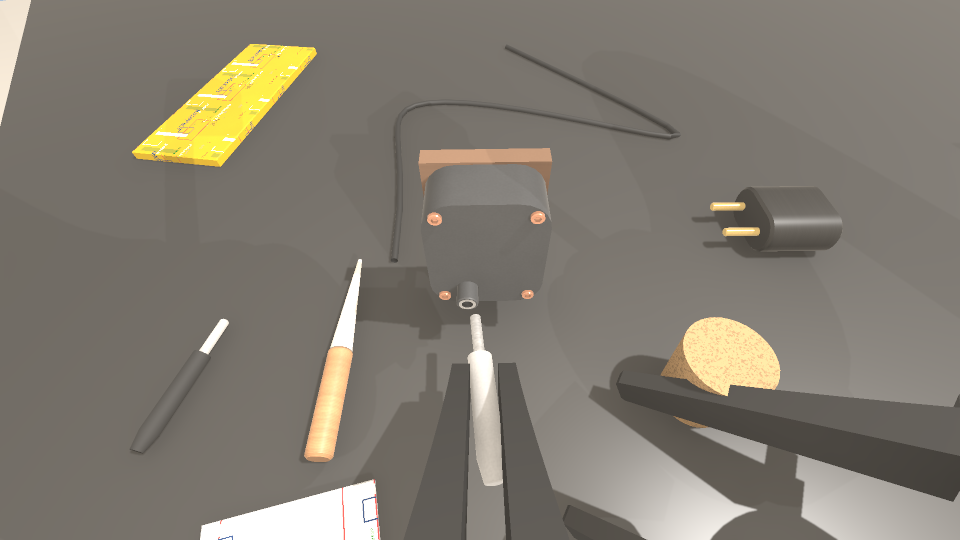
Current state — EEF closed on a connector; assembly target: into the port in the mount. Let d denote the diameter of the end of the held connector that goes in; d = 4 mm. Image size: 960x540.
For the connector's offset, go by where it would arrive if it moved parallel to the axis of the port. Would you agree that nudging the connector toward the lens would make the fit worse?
Yes
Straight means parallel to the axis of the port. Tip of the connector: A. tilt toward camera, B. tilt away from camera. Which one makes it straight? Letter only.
A
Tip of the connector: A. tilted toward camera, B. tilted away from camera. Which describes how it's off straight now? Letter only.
B
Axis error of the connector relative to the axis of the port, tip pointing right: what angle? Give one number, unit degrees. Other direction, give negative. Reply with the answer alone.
-5
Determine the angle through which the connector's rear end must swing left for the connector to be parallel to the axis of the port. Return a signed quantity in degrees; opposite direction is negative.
5
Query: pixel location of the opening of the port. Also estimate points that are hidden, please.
(467, 304)
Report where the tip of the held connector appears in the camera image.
(475, 316)
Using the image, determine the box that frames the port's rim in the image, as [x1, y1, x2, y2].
[461, 301, 472, 307]
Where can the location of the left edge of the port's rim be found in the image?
(461, 304)
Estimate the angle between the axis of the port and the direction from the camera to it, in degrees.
57 degrees
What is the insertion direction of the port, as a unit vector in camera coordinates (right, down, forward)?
[-0.01, -0.79, 0.62]
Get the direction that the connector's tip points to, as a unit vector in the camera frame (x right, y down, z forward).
[-0.10, -0.73, 0.68]
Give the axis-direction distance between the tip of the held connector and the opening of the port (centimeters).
0.72 cm
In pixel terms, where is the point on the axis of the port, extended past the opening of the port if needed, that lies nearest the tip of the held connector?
(467, 319)
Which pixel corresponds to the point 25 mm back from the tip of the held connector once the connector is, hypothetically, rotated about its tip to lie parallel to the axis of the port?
(475, 377)
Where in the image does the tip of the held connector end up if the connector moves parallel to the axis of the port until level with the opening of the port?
(475, 300)
